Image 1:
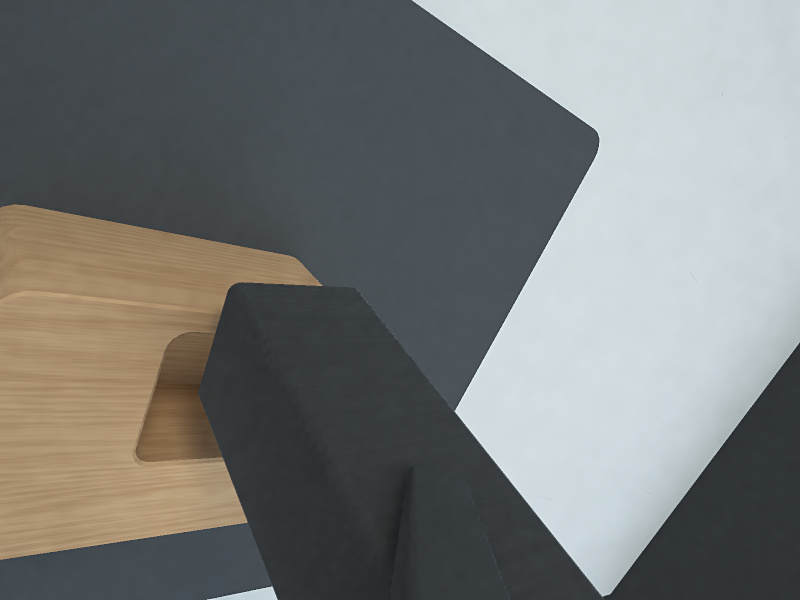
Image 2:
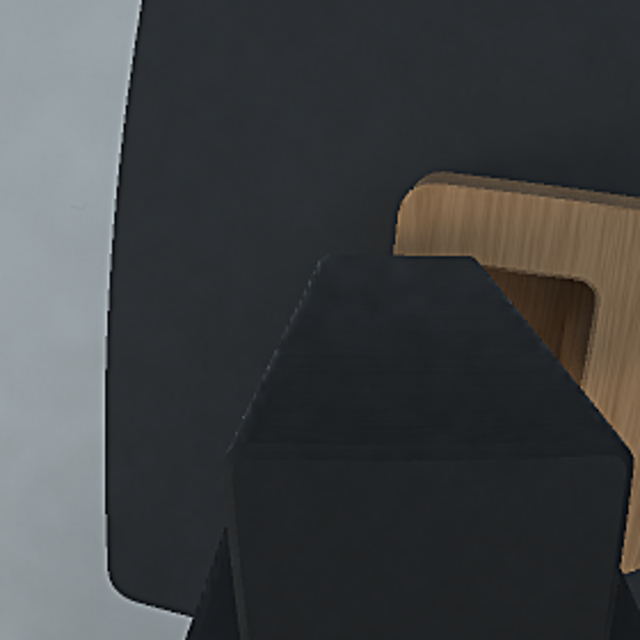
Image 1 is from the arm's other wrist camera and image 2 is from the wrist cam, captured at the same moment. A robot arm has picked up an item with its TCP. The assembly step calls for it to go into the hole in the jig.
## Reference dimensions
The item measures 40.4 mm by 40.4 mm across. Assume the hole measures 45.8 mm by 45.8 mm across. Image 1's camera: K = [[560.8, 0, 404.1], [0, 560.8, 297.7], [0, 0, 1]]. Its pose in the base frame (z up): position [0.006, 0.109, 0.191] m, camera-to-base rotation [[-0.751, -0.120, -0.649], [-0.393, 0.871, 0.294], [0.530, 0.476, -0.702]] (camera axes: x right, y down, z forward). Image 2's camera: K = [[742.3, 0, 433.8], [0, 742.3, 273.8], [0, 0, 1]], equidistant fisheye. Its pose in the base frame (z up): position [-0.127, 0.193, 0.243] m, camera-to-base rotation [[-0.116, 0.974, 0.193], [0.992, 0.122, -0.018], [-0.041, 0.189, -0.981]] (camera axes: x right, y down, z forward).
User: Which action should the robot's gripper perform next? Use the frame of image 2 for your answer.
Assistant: Swing the item's back end 6 degrees to the left, pivoting on its leading end. Twist it 6 degrees clockwise, as seen from its back end. Shift the item 26.7 mm to the right and 6.4 mm further from the camera. Then slide it straight in.
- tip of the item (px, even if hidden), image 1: [279, 339]
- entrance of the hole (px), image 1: [229, 402]
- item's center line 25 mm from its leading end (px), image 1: [313, 398]
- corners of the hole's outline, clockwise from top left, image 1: [174, 333], [317, 344], [272, 456], [131, 465]
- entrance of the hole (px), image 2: [500, 357]
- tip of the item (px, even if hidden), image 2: [398, 333]
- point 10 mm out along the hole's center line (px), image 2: [502, 369]
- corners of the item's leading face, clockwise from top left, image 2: [322, 258], [475, 260], [470, 403], [324, 403]
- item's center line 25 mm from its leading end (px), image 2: [401, 362]
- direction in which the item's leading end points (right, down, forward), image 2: [-0.07, -0.18, 0.98]
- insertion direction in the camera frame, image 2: [0.04, -0.19, 0.98]
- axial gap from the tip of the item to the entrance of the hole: 6.2 mm
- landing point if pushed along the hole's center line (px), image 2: [400, 327]
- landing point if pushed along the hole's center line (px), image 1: [271, 329]
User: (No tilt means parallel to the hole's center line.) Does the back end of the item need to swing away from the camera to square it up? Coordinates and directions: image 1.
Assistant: No
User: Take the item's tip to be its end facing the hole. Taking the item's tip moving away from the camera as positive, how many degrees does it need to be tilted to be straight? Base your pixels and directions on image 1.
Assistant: 6°
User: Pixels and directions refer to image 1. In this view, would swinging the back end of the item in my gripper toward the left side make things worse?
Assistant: Yes
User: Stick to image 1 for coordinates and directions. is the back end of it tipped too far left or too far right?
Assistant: left
